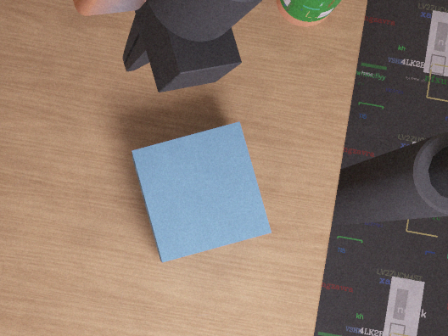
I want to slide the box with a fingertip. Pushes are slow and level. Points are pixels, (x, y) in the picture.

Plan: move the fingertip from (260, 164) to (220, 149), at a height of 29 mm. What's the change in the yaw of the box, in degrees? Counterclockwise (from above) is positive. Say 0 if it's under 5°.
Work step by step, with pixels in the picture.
In the picture, it goes mostly left.
The center of mass is at (198, 193).
The push's line passes above the center of mass.
Pushing left, above the center of mass, turns it counterclockwise.
Answer: 18
